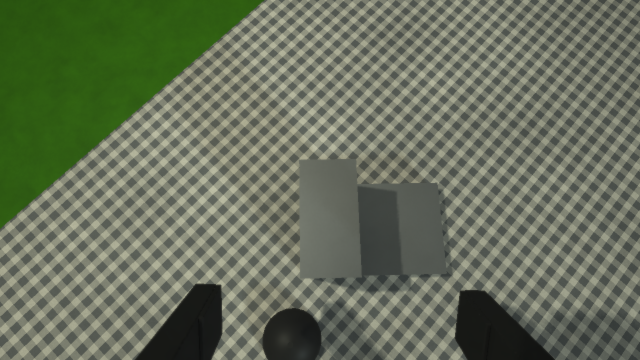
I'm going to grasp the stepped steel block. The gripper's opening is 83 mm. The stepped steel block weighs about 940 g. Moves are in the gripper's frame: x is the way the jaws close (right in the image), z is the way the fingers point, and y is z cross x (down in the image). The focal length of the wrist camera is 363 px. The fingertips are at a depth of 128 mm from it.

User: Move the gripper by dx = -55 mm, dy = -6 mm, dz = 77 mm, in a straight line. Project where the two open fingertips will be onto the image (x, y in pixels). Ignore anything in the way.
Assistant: (158, 222) and (307, 226)

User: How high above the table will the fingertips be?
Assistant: 16 mm

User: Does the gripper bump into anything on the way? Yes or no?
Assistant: Yes
